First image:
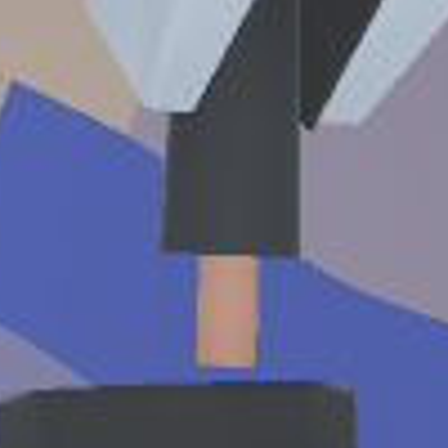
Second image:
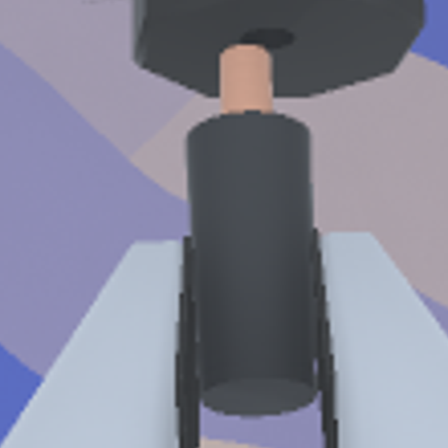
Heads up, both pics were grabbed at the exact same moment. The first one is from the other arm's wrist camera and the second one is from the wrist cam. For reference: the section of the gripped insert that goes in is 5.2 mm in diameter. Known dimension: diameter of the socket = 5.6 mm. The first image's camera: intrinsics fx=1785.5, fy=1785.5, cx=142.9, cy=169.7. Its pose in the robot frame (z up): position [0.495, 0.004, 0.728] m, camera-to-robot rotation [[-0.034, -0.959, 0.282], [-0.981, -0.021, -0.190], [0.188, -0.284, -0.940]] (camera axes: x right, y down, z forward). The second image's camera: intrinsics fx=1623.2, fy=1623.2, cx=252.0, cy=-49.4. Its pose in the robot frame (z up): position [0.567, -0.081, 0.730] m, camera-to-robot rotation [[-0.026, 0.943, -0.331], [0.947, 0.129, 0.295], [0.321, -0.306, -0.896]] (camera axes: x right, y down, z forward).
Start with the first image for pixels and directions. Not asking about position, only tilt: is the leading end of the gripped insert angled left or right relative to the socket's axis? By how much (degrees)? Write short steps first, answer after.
Leading end at (225, 364)
20 mm back along its center line: (233, 133)
If it were straight, that would be at (215, 136)
The difference has a component of 17.5 px right
At about 11.44 px/mm, that's 17.5 / 11.44 = 1.5 mm
Its back end leans asin(1.5 / 20) = 4° that way, so its leading end points left
So: 4° left

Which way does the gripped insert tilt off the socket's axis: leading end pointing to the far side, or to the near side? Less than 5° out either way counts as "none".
Far side
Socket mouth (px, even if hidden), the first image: (203, 386)
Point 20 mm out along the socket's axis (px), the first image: (194, 155)
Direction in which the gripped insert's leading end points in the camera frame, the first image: [-0.04, 1.00, -0.03]
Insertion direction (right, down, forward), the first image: [0.04, 0.99, -0.15]
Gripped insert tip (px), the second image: (244, 57)
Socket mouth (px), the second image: (267, 38)
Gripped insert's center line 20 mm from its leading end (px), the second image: (252, 241)
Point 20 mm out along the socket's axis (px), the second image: (277, 230)
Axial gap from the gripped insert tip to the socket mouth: 1.9 mm
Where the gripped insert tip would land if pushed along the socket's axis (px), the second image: (244, 40)
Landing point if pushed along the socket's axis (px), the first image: (226, 385)
